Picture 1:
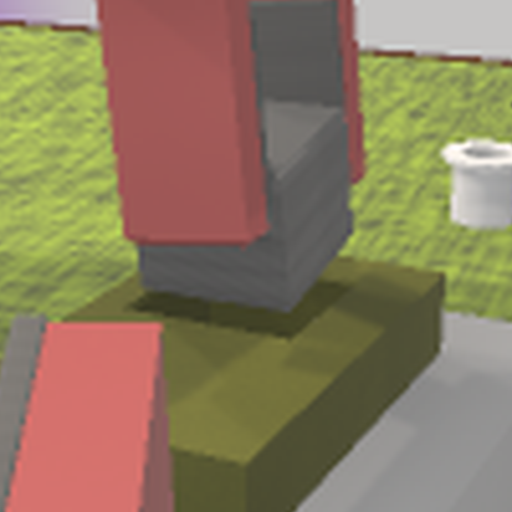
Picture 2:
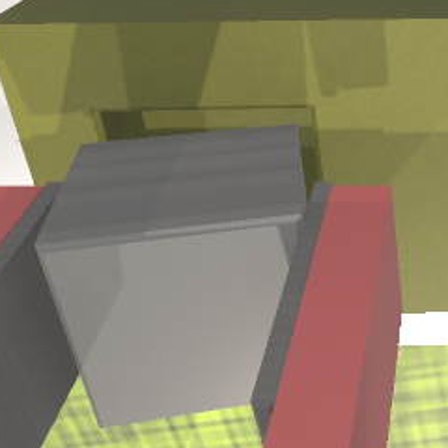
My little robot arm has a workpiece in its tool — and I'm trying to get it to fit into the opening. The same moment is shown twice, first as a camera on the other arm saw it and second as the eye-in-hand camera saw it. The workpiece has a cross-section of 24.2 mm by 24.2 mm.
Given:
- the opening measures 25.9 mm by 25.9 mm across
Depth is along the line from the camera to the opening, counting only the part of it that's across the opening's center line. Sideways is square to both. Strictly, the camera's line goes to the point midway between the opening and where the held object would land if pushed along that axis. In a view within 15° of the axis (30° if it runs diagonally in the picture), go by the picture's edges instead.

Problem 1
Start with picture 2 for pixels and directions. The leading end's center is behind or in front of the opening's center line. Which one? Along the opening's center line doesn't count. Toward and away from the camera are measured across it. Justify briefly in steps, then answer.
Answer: Picture 2: leading end at (210, 217), opening at (221, 202)
Picture 1: leading end at (250, 263), opening at (245, 293)
Let g be the gap along the axis, d the offset away from picture 2's camera, and s the offset to the right in picture 2
s ≈ -0.4 mm
In picture 2 it looks 2.3 mm out along the axis: 0.56 g + 0.83 d = 2.3
In picture 1 it looks 4.6 mm out along the axis: 0.93 g + 0.29 d - 0.2 s = 4.6
Solving: g = 5.1 mm, d = -0.6 mm
Answer: in front
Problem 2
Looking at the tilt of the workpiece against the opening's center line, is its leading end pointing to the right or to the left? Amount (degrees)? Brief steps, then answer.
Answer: Leading end at (210, 217)
20 mm back along its center line: (196, 318)
If it were straight, that would be at (159, 318)
The difference has a component of 33.1 px to the right
At about 10.0 px/mm, that's 33.1 / 10.0 = 3.3 mm
Its tail end leans asin(3.3 / 20) = 9° that way, so its leading end points to the left
Answer: left, 9°
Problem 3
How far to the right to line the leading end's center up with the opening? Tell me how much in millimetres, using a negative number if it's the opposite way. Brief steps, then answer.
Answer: Leading end at (210, 217), opening at (221, 202)
Gap along the axis ≈ 5.0 mm
Pushed straight in, it lands at (220, 197)
Its miss has a component of 3.0 px to the left
Scale that way ≈ 7.92 px/mm
Offset = 3.0 / 7.92 = 0.4 mm
Answer: 0.4
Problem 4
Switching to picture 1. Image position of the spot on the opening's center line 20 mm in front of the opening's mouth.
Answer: (246, 167)
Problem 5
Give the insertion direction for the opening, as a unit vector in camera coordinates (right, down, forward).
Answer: [-0.02, 0.93, 0.37]
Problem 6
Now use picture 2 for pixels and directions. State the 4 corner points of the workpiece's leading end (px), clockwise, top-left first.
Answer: (89, 145), (291, 126), (312, 277), (134, 301)
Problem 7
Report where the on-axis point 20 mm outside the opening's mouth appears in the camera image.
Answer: (175, 294)
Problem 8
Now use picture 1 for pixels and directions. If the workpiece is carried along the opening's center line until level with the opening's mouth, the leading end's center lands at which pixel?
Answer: (249, 294)
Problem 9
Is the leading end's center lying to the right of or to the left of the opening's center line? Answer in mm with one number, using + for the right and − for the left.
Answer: 0.7
